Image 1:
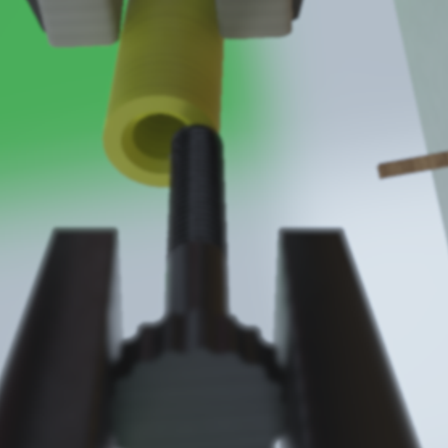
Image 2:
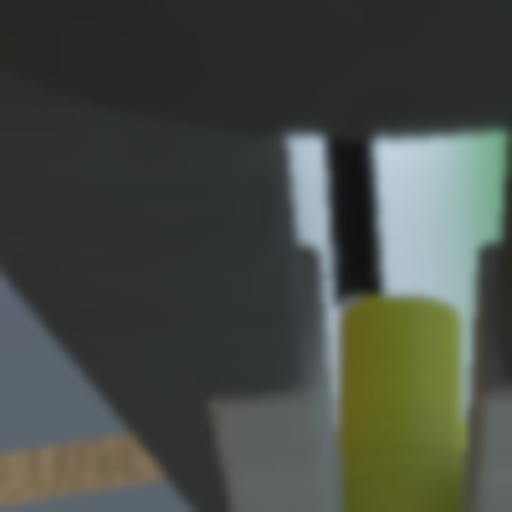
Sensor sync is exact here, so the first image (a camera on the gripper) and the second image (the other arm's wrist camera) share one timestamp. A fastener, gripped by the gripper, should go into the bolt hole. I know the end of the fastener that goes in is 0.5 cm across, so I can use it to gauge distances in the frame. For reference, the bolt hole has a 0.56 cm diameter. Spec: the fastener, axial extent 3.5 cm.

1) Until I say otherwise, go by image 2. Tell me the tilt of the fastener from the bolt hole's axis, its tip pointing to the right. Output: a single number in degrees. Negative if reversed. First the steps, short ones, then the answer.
Tip at x=359, y=304
10 mm back along its center line: x=352, y=195
If it were straight, that would be at x=359, y=202
The difference has a component of 6.3 px to the left
At about 11.24 px/mm, that's 6.3 / 11.24 = 0.6 mm
Its back end leans asin(0.6 / 10) = 3° that way, so its tip points to the right
Answer: 3
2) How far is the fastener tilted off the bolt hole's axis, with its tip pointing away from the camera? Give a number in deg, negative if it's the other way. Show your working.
Tip at x=359, y=304
10 mm back along its center line: x=352, y=195
If it were straight, that would be at x=359, y=202
The difference has a component of 7.3 px nearer to the camera
At about 5.61 px/mm, that's 7.3 / 5.61 = 1.3 mm
Its back end leans asin(1.3 / 10) = 7° that way, so its tip points further from the camera
Answer: 7
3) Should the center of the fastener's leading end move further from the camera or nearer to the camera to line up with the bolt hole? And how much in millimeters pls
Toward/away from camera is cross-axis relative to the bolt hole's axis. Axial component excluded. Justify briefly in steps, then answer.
Image 2: tip at x=359, y=304, bolt hole at x=400, y=321
Image 1: tip at x=197, y=145, bolt hole at x=161, y=143
Let g be the gap along the axis, d the offset away from image 2's camera, and s the offset to the right in image 2
s ≈ -3.5 mm
In image 2 it looks 1.5 mm out along the axis: 0.91 g - 0.42 d - 0.01 s = 1.5
In image 1 it looks -0.2 mm out along the axis: 0.62 g + 0.76 d + 0.16 s = -0.2
Solving: g = 1.3 mm, d = -0.6 mm
Answer: 0.6 mm further
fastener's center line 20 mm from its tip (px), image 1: x=197, y=279
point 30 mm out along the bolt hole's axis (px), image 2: x=396, y=23
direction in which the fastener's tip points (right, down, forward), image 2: [0.06, 0.99, -0.14]
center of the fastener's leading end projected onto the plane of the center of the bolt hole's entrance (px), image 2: x=359, y=318
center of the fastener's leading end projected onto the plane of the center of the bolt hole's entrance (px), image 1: x=197, y=136
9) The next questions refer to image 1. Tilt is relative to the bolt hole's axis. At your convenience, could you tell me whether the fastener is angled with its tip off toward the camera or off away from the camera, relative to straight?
Away
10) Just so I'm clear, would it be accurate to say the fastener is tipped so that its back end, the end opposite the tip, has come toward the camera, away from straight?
Yes
